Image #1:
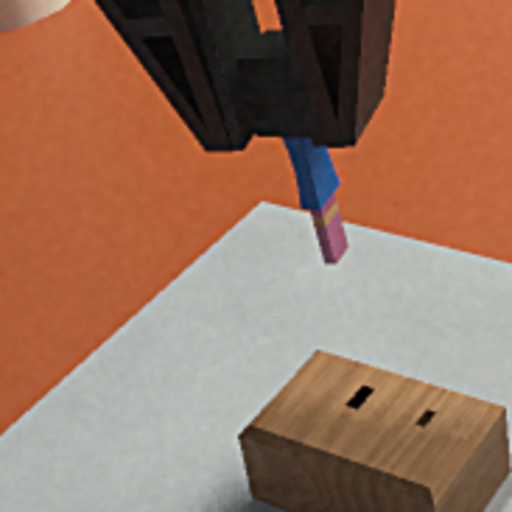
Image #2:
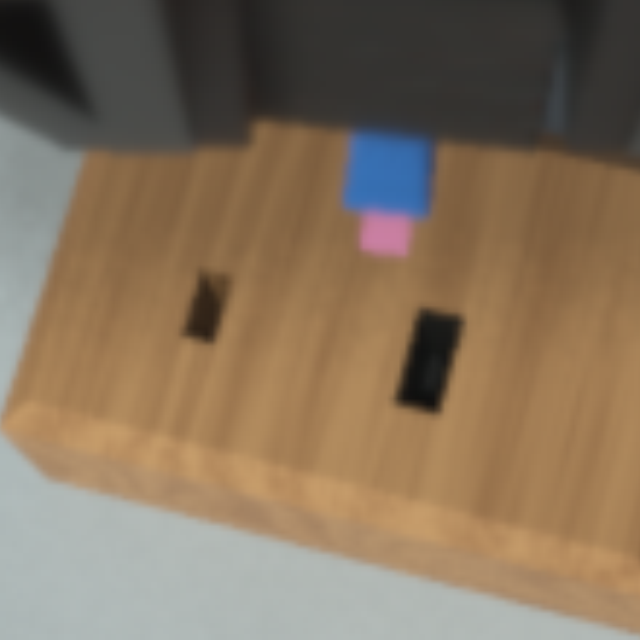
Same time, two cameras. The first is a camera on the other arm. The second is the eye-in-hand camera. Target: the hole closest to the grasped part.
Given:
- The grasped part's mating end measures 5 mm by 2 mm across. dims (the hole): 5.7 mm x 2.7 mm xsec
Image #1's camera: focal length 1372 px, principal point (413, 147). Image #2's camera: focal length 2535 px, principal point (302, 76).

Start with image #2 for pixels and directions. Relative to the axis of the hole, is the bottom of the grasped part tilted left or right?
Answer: Left
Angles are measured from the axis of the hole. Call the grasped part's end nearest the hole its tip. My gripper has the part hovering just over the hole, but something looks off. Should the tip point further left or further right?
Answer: Further right.
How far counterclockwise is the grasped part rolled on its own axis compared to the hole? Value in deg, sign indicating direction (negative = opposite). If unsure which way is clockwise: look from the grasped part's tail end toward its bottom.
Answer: 8
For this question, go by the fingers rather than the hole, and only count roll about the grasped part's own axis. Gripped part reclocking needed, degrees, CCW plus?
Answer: +7°
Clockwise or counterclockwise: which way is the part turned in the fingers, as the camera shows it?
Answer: clockwise
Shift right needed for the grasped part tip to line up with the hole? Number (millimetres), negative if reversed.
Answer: -0.1
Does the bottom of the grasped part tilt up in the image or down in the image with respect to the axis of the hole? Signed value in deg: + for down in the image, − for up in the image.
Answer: -1
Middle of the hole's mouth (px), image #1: (360, 397)
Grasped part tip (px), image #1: (337, 256)
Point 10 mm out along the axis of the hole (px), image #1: (352, 351)
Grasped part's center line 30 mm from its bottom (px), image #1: (291, 88)
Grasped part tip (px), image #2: (390, 200)
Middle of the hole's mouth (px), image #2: (429, 360)
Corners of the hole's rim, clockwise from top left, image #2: (418, 306), (466, 317), (440, 416), (392, 404)
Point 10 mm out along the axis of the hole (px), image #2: (417, 313)
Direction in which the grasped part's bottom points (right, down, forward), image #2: [0.01, 0.34, 0.94]
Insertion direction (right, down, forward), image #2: [0.11, 0.35, 0.93]
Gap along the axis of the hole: 29.3 mm
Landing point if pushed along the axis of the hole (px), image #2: (431, 361)
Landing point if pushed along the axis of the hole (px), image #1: (359, 396)
